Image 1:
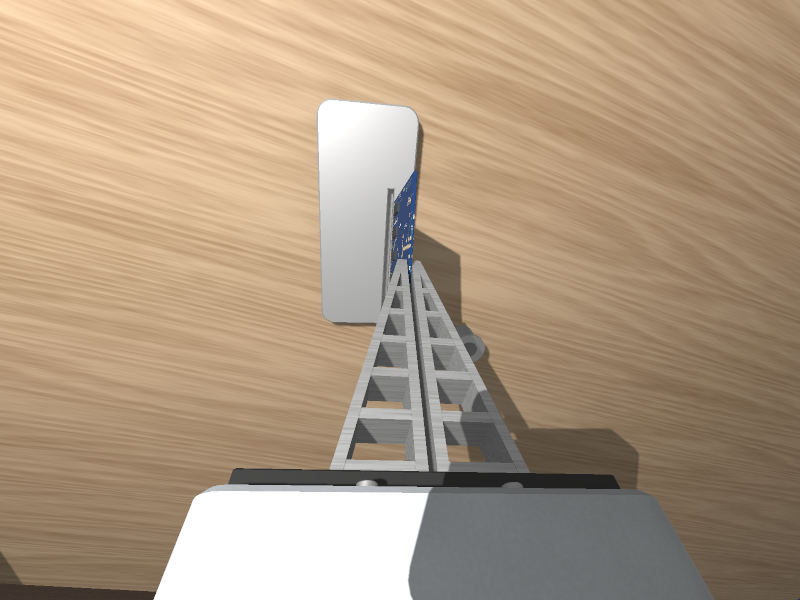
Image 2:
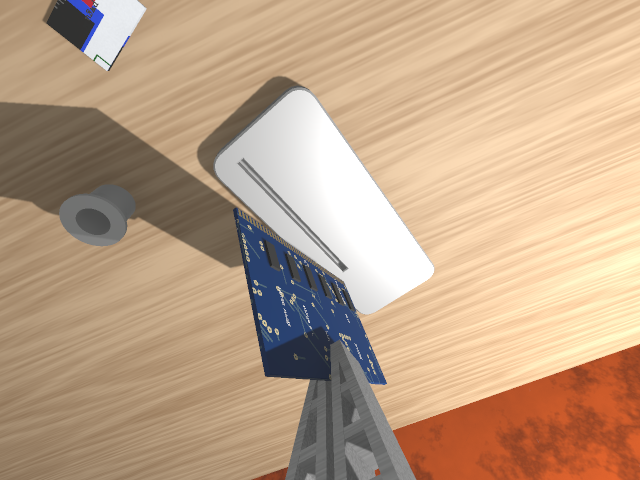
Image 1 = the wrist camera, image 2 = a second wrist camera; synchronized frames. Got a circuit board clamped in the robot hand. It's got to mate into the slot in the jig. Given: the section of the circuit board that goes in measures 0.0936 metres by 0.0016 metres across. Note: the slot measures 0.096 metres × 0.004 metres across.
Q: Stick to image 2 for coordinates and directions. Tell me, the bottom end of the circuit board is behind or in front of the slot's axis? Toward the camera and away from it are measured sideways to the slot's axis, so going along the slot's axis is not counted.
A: In front

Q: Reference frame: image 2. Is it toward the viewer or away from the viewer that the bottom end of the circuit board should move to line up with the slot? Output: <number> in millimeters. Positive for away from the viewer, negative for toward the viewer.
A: +1

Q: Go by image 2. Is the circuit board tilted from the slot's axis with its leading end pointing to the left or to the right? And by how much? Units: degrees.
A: 9° left

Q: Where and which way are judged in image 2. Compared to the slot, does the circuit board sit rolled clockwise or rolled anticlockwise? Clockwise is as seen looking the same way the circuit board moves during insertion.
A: Clockwise

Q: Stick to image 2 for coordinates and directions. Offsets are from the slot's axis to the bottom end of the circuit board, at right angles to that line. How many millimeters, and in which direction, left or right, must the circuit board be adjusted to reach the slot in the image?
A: 1 mm, right

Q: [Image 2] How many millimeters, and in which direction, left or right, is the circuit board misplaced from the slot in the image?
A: 1 mm, left

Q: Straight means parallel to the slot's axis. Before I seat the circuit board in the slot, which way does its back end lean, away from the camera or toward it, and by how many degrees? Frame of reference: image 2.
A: Away from the camera, by 20 degrees.
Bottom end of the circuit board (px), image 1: (391, 274)
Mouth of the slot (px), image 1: (387, 256)
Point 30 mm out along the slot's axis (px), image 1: (390, 270)
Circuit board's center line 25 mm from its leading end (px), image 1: (397, 273)
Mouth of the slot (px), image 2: (299, 223)
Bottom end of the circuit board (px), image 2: (302, 254)
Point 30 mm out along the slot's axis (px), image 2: (304, 251)
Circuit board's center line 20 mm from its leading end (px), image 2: (314, 288)
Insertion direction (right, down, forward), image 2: [-0.13, -0.53, 0.84]
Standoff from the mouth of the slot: 34 mm
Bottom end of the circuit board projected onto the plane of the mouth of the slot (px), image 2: (297, 221)
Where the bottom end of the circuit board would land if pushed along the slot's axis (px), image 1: (387, 258)

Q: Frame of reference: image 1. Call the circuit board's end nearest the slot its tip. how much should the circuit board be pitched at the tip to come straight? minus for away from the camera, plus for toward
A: +20°

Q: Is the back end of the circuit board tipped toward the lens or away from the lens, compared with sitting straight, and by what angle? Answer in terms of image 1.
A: Toward the lens, 20°
